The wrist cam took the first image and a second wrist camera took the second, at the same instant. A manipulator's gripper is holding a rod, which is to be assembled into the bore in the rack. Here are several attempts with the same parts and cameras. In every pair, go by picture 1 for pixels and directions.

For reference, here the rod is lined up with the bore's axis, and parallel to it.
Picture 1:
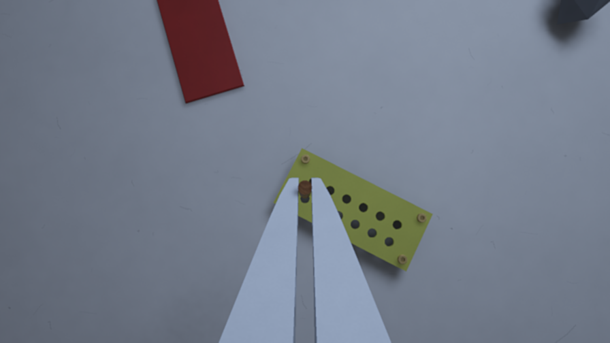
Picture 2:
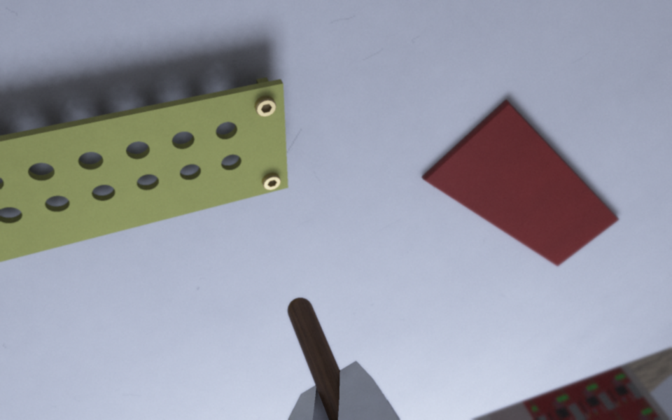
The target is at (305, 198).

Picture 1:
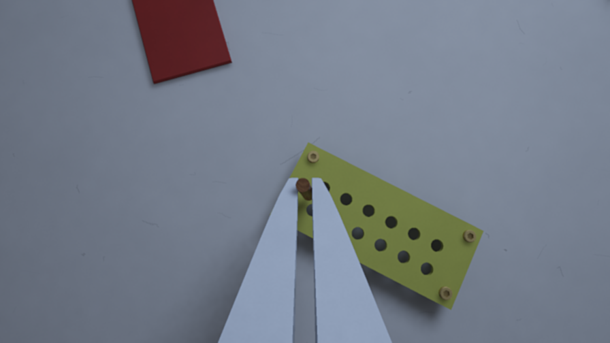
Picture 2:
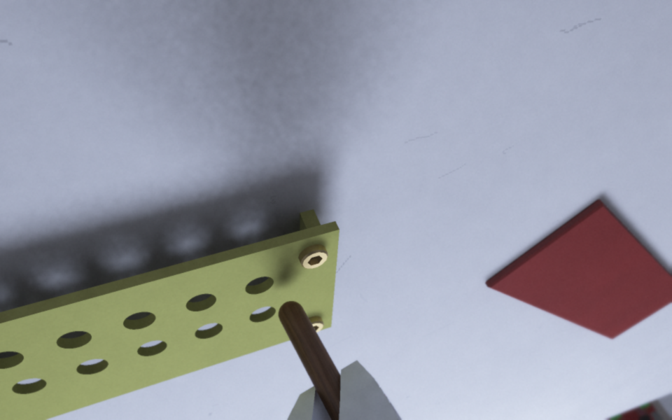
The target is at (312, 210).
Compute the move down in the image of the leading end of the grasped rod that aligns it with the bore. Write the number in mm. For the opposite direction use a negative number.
6.4

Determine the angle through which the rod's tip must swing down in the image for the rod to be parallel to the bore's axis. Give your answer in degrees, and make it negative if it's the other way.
-2

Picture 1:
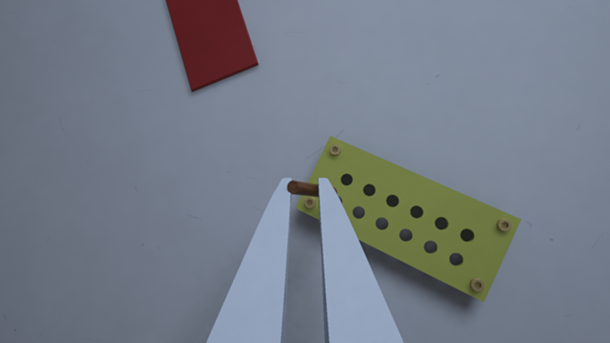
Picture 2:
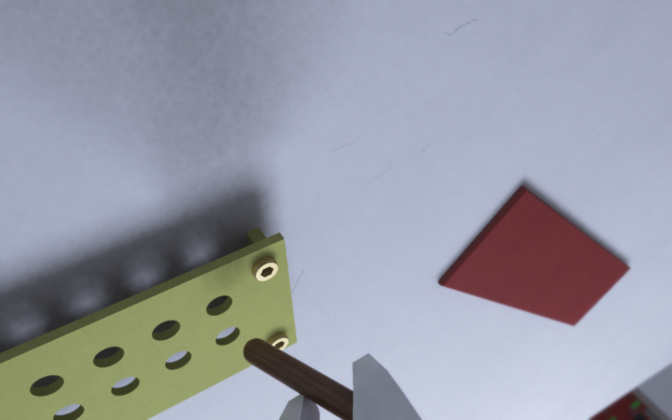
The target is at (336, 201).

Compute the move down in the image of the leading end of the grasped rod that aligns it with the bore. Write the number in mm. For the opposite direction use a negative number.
3.4

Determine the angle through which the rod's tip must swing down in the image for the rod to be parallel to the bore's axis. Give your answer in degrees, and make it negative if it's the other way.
-1

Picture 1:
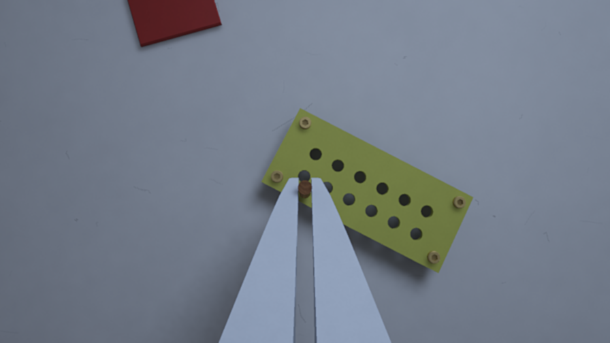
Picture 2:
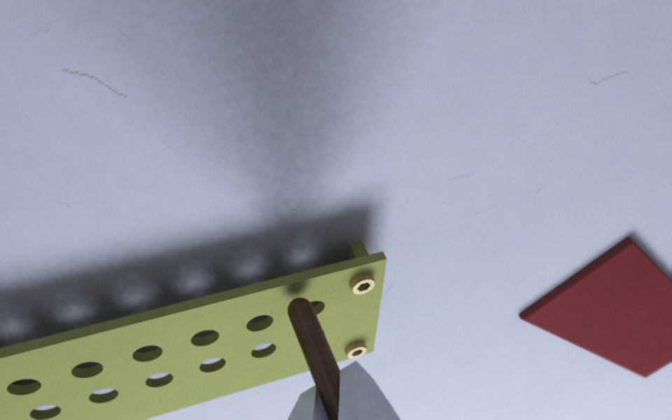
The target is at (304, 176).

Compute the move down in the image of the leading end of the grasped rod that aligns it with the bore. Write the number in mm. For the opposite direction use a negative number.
-7.7

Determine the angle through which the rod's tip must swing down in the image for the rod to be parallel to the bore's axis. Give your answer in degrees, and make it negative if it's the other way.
-2
